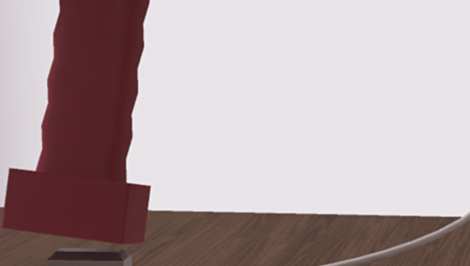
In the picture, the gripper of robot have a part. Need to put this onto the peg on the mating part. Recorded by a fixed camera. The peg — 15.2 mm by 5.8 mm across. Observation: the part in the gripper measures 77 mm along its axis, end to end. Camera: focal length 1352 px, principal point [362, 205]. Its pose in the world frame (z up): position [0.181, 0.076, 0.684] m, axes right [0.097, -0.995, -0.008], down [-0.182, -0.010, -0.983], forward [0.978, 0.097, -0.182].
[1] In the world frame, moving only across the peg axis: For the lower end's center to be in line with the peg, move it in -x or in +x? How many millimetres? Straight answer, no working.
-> 0.2 mm +x
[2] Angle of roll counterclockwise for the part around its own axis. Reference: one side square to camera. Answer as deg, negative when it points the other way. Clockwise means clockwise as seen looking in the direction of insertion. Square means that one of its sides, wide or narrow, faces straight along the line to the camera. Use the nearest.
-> -19.7
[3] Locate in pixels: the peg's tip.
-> [89, 249]
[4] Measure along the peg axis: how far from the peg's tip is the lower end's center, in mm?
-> 2.8 mm
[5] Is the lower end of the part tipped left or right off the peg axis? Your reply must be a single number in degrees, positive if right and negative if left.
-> -9.8
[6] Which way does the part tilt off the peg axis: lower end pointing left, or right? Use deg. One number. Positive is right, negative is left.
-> -9.8
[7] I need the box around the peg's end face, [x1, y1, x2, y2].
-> [56, 247, 121, 252]
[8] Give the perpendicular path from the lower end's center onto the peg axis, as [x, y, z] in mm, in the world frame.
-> [0.2, -2.9, 0.0]
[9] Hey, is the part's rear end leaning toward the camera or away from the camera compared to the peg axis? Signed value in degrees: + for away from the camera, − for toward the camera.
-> 8.8
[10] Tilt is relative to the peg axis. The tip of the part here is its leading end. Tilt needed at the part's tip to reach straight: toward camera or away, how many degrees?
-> Away, 8.8°
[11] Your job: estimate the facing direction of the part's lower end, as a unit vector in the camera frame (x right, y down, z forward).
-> [-0.13, 0.99, 0.00]
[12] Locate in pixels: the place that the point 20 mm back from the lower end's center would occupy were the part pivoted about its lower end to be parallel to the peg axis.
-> [69, 134]
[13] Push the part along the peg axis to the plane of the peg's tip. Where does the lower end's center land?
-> [74, 249]
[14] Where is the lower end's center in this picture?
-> [73, 236]
